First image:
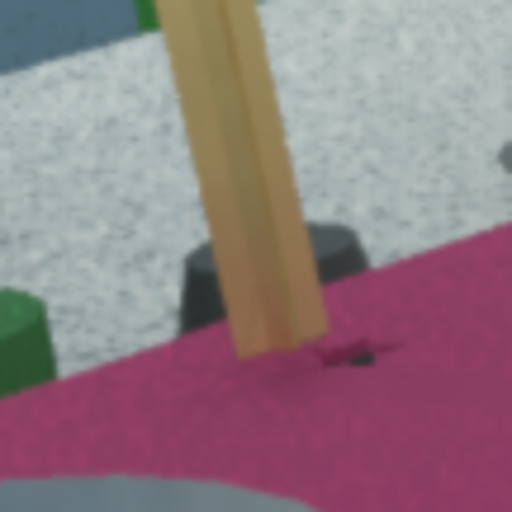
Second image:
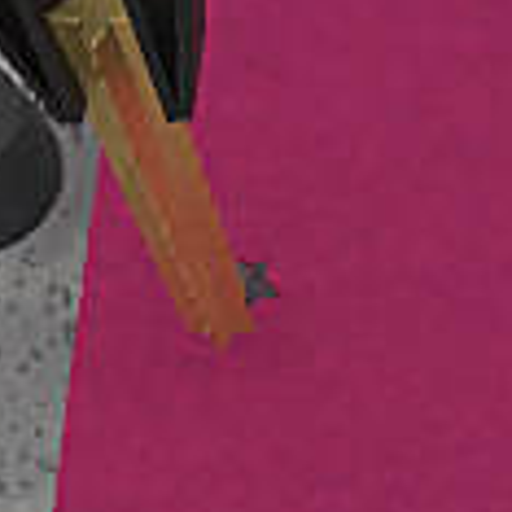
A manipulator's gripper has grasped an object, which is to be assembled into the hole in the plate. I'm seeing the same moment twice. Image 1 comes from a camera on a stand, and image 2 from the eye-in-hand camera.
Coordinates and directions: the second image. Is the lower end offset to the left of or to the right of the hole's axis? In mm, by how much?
left, 4.0 mm
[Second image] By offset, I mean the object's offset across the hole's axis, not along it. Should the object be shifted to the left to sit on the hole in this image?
No
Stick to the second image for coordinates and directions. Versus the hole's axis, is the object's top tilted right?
no
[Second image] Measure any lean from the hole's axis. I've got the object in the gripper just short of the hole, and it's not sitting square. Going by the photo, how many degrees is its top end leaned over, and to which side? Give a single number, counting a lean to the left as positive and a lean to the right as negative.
5°
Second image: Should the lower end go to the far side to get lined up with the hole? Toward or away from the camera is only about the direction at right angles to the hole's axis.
yes
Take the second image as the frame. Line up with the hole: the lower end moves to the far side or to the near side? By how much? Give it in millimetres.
far side, 6.4 mm
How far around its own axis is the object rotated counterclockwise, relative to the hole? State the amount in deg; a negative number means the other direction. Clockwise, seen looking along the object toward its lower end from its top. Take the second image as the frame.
1
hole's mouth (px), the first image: [352, 354]
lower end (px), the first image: [279, 345]
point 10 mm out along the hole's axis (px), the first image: [338, 267]
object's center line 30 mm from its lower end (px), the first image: [217, 74]
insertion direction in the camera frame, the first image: [0.08, 0.95, 0.29]
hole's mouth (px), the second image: [245, 282]
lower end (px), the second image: [222, 319]
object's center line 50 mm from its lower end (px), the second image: [159, 162]
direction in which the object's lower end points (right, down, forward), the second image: [-0.03, 0.41, 0.91]
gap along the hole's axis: 2.9 mm
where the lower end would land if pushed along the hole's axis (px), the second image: [223, 326]
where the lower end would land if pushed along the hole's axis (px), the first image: [284, 370]
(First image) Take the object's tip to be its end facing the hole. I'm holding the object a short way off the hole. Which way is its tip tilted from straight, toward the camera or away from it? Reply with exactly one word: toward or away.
toward
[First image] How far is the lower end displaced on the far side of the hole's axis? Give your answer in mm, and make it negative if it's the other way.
-1.9
